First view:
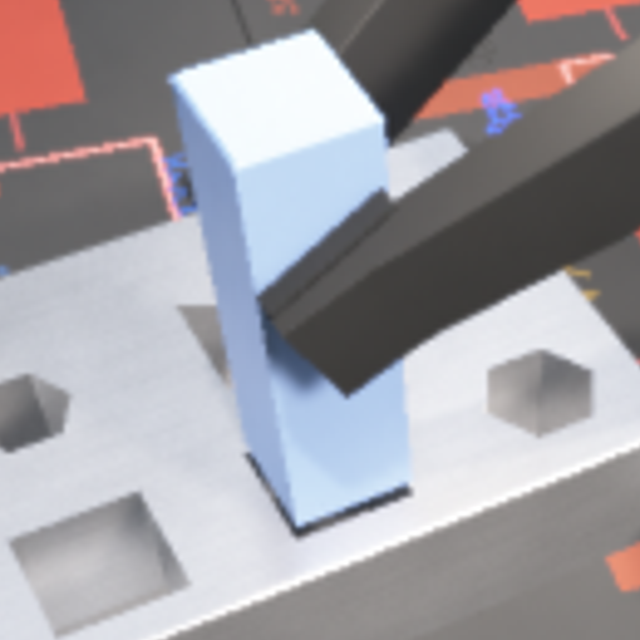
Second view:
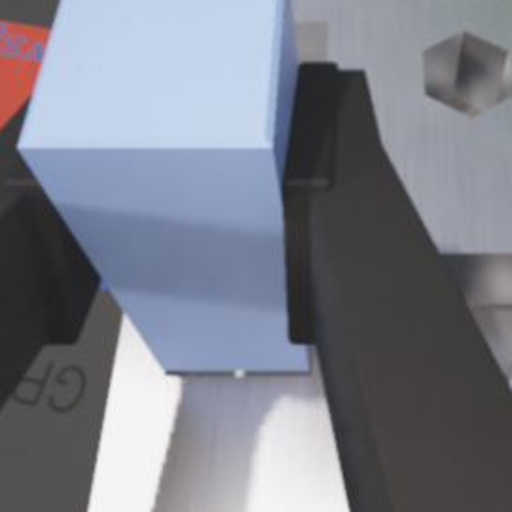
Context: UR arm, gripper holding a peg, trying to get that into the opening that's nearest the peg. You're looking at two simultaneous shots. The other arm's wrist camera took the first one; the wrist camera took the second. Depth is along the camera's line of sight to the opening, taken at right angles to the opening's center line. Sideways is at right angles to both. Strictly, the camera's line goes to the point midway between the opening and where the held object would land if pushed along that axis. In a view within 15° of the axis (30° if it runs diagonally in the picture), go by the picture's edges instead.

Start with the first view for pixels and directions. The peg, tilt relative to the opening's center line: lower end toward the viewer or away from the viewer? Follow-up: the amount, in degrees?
0 degrees

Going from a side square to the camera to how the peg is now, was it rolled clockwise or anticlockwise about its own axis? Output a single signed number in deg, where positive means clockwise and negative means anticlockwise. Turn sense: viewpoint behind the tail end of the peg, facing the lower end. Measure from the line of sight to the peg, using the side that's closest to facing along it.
-19

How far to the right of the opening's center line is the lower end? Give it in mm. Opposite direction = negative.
0
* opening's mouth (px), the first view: (328, 474)
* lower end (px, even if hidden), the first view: (328, 464)
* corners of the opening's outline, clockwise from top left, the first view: (243, 454), (358, 410), (414, 494), (296, 541)
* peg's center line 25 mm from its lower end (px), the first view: (315, 371)
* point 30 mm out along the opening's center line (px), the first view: (312, 362)
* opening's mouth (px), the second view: (244, 299)
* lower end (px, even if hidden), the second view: (242, 296)
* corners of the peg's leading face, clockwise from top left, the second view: (186, 232), (309, 232), (304, 366), (167, 366)
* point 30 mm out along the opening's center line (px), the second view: (225, 236)
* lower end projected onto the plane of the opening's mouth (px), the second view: (244, 301)
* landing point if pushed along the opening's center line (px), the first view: (330, 473)

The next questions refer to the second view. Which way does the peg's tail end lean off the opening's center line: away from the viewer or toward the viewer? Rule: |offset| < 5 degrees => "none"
none

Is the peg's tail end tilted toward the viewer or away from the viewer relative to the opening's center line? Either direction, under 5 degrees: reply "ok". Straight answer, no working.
ok
